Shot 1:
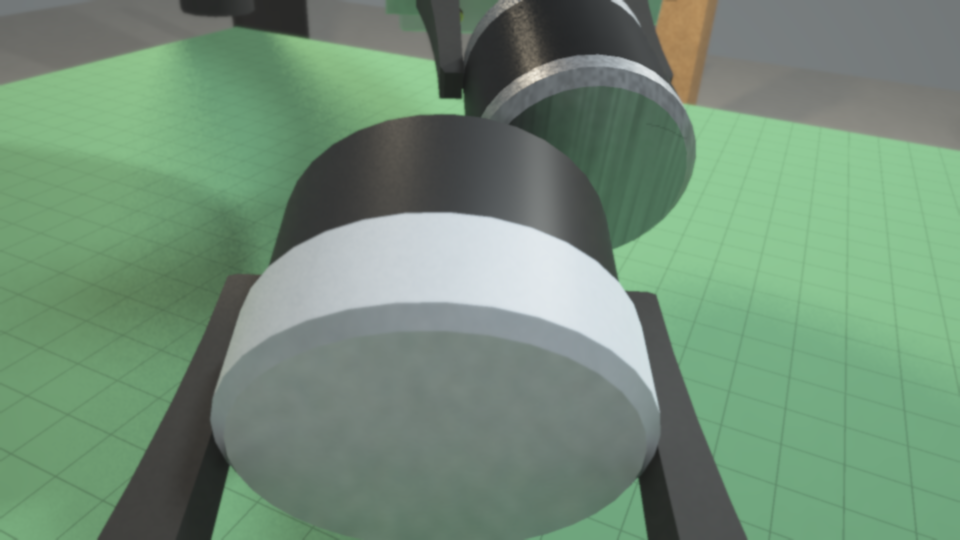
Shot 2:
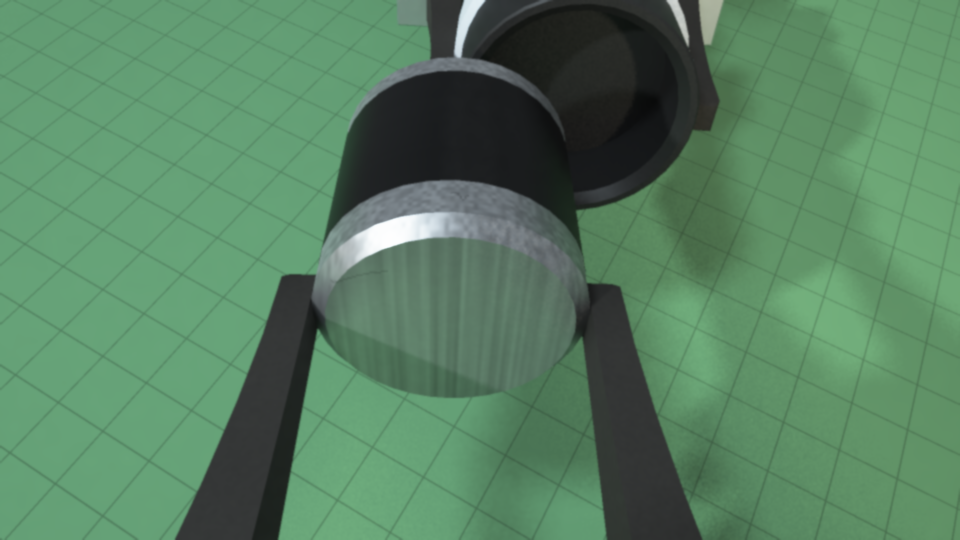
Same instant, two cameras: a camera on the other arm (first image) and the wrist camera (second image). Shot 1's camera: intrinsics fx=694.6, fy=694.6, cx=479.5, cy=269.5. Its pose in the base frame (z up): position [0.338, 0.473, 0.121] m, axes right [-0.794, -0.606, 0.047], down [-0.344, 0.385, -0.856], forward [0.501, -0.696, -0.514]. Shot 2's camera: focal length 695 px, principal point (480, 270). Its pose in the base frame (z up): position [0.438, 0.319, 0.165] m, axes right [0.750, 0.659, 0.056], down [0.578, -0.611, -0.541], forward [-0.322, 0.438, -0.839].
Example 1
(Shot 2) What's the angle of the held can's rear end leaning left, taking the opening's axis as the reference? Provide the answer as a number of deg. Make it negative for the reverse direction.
-2
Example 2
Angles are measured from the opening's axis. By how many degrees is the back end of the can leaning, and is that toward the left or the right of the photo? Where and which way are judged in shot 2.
2°, toward the right.
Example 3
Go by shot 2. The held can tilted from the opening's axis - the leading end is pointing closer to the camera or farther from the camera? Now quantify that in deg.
Closer, 4 degrees
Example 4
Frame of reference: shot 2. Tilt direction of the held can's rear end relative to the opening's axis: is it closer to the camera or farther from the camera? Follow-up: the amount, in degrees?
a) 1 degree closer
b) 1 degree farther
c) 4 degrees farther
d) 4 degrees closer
c
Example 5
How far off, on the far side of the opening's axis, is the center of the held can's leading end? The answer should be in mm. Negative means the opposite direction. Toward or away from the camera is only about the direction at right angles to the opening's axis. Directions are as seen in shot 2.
-3
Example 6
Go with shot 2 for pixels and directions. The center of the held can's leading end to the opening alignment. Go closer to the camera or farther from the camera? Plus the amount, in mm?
Farther, 3 mm
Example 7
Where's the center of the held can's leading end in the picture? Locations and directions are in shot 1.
(584, 179)
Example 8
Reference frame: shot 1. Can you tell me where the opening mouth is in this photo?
(446, 249)
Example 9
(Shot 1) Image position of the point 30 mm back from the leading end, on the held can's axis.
(558, 88)
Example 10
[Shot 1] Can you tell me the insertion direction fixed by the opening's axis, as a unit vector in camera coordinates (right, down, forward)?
[0.00, 0.71, -0.70]
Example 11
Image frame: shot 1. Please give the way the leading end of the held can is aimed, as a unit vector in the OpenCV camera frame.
[0.05, 0.67, -0.74]
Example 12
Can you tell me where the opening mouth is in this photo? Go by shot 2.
(575, 115)
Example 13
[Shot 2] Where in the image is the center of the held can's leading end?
(456, 150)
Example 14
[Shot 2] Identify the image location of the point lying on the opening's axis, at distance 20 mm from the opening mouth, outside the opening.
(582, 176)
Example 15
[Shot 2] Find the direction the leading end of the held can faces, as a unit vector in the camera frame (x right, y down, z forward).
[0.00, -0.72, 0.70]
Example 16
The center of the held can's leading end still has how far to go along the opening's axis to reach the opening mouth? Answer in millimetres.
16 mm
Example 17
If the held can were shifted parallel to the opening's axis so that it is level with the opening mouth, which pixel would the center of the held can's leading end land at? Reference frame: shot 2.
(462, 102)
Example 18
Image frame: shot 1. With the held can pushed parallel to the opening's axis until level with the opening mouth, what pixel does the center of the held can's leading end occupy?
(596, 250)
